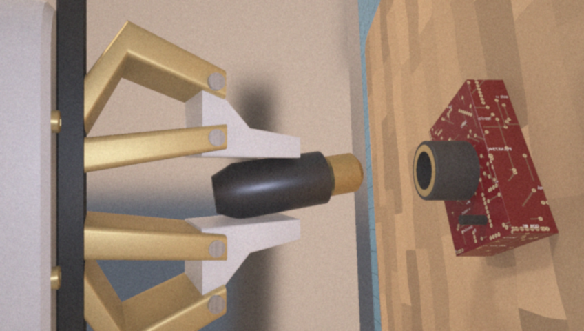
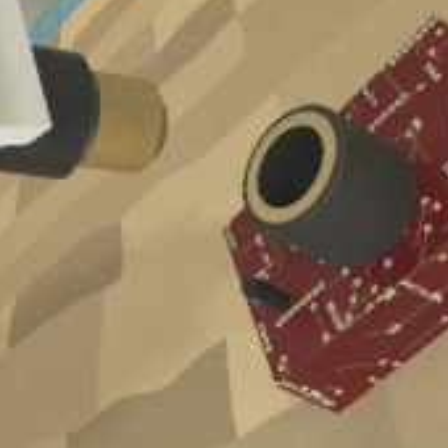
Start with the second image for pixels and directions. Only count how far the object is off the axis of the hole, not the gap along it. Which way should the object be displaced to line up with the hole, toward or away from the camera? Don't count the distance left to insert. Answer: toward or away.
away
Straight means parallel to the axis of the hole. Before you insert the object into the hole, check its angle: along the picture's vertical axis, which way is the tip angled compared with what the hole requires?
Up
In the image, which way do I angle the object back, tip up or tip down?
Tip down
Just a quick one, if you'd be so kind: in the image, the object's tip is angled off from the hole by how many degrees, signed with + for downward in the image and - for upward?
-16.6°
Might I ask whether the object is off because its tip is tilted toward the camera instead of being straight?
No
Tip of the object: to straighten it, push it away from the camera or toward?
Toward
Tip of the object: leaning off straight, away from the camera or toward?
Away
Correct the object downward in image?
No
